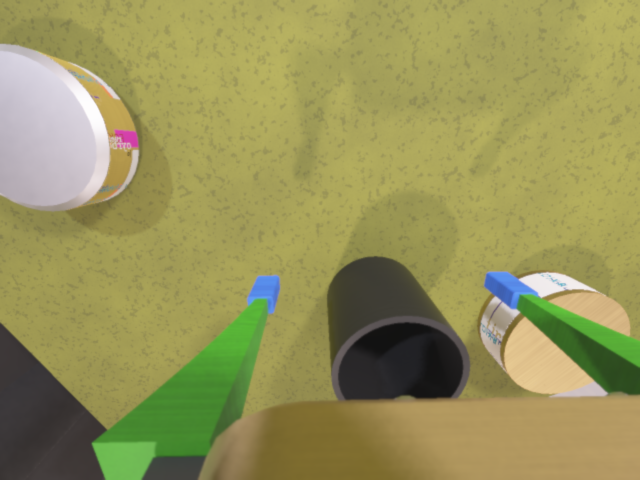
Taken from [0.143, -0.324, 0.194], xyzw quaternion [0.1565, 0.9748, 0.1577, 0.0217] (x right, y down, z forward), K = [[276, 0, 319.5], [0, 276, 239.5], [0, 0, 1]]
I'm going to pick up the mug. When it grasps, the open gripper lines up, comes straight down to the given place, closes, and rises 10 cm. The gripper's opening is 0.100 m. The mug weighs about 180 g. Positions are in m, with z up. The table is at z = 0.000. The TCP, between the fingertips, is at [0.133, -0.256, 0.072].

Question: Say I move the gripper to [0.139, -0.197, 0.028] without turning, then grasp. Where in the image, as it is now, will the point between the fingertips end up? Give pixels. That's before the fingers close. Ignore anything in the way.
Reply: [380, 326]

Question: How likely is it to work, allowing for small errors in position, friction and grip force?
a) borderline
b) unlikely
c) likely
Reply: c
